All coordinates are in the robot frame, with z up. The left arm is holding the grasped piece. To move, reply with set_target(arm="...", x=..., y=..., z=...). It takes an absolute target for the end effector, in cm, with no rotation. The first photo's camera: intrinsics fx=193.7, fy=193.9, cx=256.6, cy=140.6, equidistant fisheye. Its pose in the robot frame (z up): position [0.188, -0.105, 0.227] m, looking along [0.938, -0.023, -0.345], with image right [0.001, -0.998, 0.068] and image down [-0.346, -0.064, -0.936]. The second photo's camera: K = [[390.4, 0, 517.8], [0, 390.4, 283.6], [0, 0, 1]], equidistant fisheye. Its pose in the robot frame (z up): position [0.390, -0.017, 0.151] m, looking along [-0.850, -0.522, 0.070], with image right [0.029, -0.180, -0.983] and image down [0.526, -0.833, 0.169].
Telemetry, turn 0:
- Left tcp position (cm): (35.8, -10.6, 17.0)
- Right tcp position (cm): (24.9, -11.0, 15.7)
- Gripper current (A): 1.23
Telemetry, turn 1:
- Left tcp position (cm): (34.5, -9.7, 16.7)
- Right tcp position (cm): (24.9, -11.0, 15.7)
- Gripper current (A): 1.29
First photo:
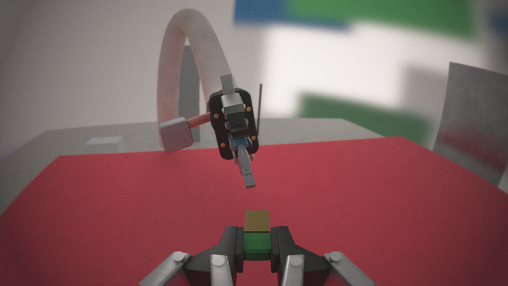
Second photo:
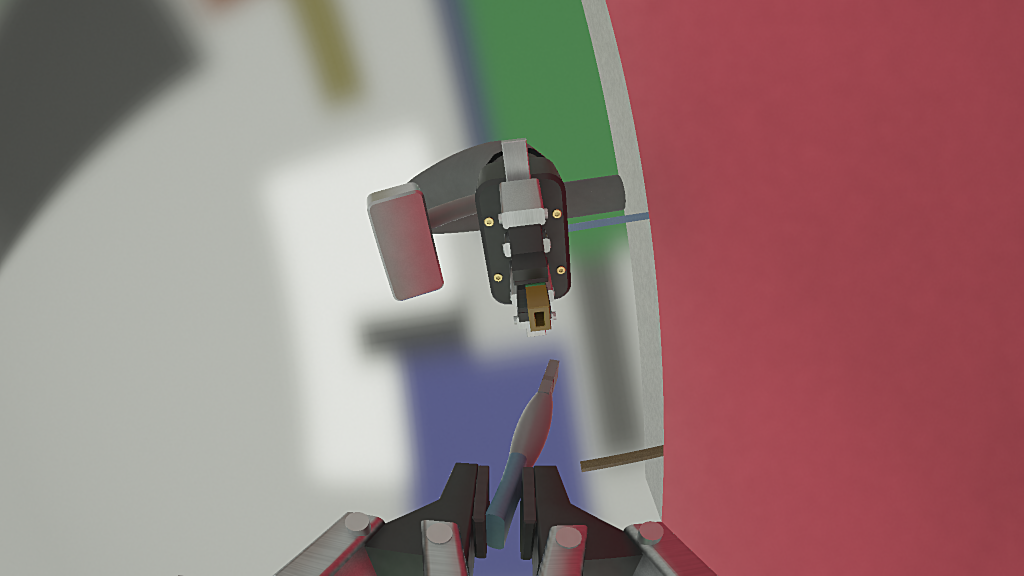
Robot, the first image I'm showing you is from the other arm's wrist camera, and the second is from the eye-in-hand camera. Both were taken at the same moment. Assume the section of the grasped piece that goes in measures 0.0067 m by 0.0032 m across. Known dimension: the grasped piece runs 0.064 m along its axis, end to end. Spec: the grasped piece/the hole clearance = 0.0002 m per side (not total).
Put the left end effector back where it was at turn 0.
set_target(arm="left", x=35.8, y=-10.6, z=17.0)
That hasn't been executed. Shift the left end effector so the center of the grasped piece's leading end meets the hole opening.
set_target(arm="left", x=31.3, y=-10.1, z=17.0)
